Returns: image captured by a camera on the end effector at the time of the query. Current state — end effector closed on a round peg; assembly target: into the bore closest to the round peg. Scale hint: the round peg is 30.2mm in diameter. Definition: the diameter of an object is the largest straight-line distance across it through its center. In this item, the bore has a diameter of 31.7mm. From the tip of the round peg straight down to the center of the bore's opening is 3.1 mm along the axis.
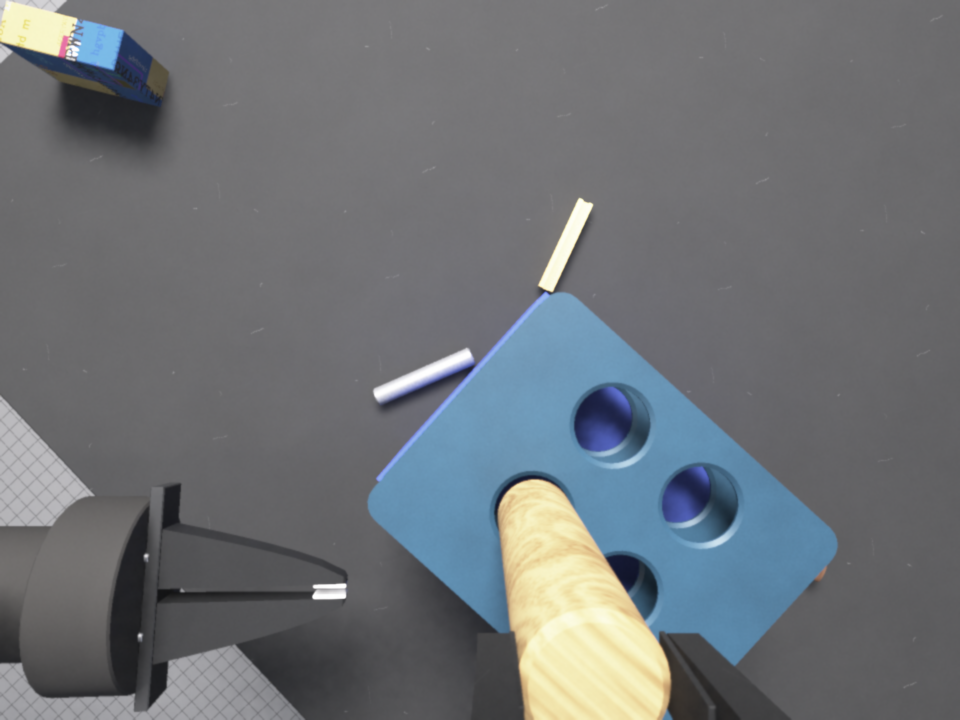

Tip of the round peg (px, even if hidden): (534, 515)
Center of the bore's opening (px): (532, 513)
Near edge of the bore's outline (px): (520, 477)
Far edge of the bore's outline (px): (544, 550)
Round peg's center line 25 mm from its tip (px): (540, 533)
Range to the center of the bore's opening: 26.3 cm
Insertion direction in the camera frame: [0.00, -0.01, 1.00]
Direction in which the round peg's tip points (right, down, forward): [0.00, 0.00, 1.00]
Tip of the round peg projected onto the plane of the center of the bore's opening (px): (534, 513)
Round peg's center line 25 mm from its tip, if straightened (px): (540, 533)

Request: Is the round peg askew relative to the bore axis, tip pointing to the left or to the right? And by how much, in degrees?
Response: 0°
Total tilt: 1°
